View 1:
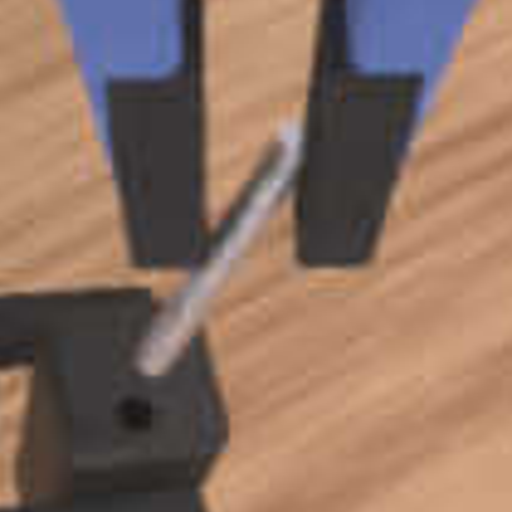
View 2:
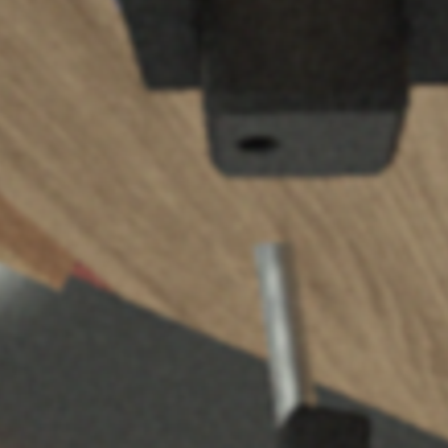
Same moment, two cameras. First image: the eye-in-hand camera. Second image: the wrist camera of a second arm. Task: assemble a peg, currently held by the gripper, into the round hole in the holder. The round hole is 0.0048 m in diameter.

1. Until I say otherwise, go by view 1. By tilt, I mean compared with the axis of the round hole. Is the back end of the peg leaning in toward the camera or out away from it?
away

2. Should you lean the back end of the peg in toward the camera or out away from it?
toward

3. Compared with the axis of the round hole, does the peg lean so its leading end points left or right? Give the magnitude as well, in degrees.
9° left

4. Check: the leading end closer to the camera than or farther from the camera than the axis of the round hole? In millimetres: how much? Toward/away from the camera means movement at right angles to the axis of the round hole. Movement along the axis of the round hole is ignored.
1.5 mm farther
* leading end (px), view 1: (152, 360)
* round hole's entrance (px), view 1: (136, 413)
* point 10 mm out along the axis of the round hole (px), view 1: (149, 378)
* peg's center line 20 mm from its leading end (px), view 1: (222, 254)
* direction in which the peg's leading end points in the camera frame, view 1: [-0.42, 0.52, 0.74]
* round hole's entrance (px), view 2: (258, 144)
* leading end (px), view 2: (273, 244)
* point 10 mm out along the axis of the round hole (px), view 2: (260, 227)
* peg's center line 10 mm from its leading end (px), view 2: (286, 333)
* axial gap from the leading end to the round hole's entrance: 11.8 mm
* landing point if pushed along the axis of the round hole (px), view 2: (271, 146)
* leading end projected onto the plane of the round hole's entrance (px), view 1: (137, 402)

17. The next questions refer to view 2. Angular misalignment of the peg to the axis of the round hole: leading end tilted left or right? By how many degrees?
7° left
